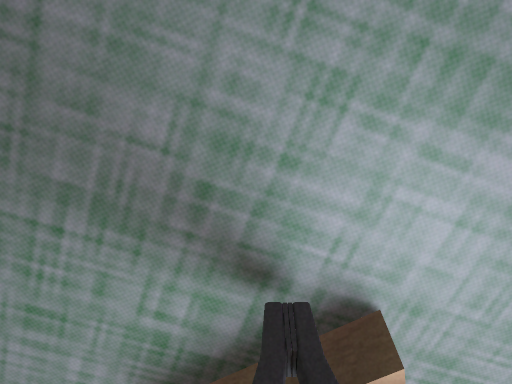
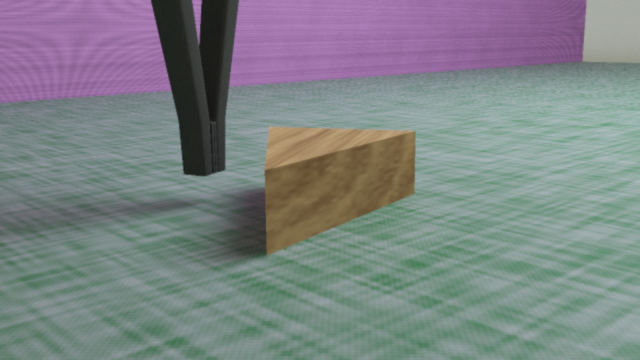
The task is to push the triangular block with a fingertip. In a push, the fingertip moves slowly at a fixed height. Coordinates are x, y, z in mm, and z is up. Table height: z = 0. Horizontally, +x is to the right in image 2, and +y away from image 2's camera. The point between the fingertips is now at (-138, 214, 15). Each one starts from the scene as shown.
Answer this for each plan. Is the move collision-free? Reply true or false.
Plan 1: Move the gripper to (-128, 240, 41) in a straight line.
true
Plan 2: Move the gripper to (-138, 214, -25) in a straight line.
false
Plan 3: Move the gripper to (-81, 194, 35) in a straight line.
false
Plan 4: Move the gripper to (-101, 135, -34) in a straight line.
false
